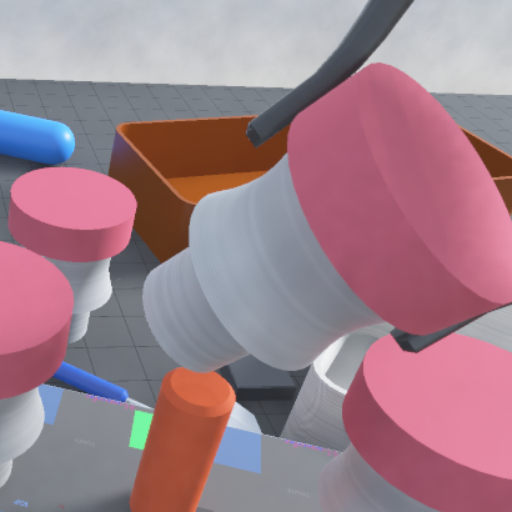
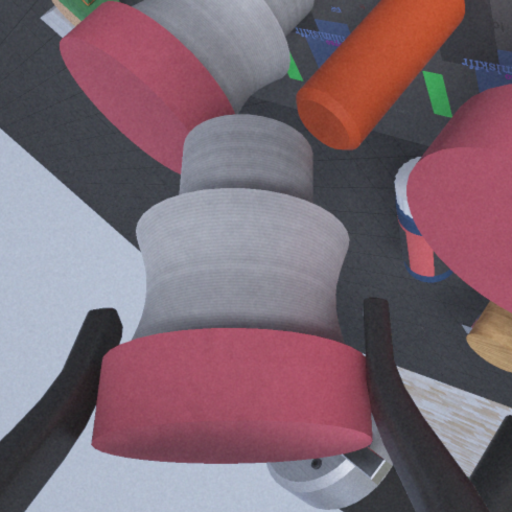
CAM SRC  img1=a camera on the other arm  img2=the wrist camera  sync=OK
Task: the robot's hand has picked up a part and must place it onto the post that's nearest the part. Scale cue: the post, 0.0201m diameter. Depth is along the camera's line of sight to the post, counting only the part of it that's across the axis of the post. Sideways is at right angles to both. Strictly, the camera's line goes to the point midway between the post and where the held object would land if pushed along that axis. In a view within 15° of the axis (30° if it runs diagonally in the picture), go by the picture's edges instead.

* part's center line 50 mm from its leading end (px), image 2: [241, 352]
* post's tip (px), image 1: [200, 385]
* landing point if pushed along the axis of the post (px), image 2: [293, 105]
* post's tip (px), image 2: [323, 125]
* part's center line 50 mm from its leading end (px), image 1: [355, 226]
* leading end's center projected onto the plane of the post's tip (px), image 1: [171, 368]
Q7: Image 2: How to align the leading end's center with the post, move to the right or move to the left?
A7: right
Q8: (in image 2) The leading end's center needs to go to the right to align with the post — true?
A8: yes
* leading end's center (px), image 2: [249, 154]
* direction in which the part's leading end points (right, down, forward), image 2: [-0.04, -0.92, 0.40]
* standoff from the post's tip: 17.7 mm
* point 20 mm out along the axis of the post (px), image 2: [274, 182]
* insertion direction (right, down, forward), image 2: [0.57, -0.76, 0.32]
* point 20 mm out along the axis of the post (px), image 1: [218, 328]
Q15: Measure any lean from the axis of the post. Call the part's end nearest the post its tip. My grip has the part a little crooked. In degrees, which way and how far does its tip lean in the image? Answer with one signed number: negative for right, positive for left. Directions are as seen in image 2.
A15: 32°
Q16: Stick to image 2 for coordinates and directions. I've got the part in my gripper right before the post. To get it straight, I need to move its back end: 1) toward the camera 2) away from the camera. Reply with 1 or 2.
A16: 2
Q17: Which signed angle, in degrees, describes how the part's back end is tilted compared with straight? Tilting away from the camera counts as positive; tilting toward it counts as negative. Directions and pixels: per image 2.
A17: -20°
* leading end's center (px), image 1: [185, 318]
